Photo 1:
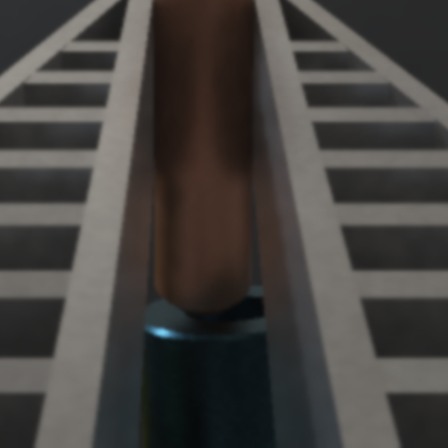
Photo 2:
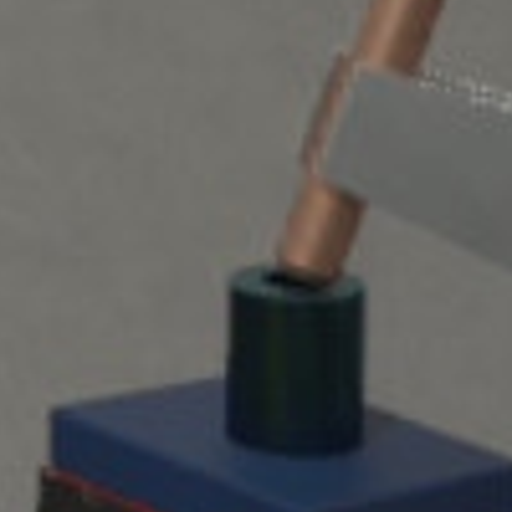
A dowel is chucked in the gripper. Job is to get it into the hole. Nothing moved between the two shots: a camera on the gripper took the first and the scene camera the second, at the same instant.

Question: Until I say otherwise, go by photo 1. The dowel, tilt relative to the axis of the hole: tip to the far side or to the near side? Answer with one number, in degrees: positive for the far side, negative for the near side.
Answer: 21
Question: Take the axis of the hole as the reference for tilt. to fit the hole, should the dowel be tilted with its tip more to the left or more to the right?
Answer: right
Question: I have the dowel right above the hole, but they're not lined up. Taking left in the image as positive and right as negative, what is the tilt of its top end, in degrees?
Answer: -3°
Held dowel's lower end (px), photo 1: [202, 296]
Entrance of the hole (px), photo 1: [233, 308]
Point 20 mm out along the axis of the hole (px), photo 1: [221, 110]
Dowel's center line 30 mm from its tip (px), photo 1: [203, 23]
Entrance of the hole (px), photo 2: [297, 280]
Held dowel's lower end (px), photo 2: [302, 277]
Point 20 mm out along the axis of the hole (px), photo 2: [300, 147]
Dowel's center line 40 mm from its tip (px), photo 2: [398, 22]
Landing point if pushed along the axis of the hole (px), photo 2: [302, 286]
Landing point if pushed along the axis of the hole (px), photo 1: [203, 310]
